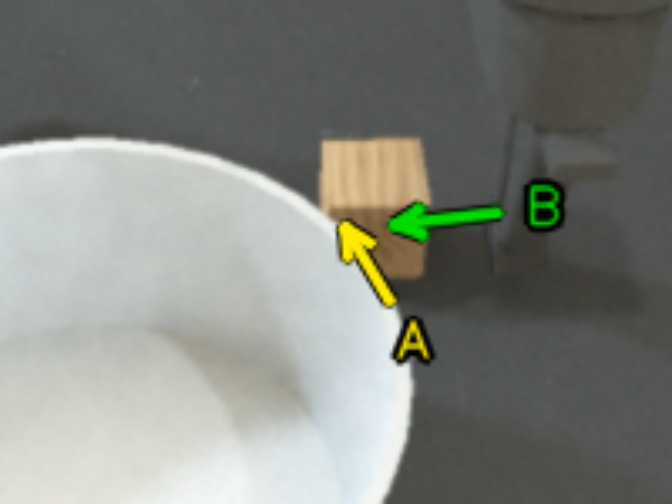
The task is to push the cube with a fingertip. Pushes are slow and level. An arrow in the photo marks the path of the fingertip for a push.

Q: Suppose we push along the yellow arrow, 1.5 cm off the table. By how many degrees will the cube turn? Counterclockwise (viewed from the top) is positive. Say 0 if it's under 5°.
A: -19
